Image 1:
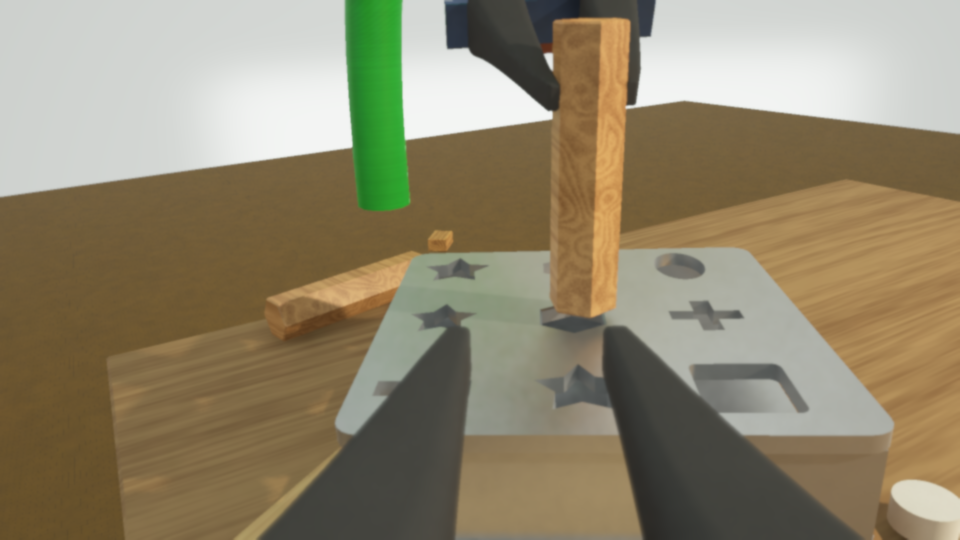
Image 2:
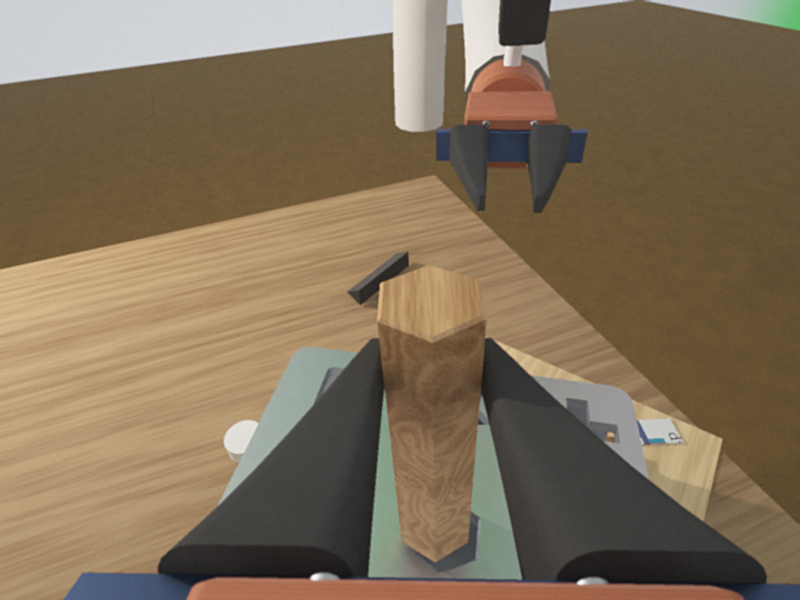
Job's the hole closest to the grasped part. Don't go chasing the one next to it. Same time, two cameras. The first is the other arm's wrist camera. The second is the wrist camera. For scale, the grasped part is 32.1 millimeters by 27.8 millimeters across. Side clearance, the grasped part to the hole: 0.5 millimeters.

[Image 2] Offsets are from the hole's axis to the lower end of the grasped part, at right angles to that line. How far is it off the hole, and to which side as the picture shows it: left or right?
4.6 mm to the left
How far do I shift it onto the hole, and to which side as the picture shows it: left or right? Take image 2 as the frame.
4.6 mm to the right
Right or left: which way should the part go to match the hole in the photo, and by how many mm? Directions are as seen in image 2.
Right, 4.6 mm
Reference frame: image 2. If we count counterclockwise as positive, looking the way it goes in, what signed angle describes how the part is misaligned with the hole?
10°
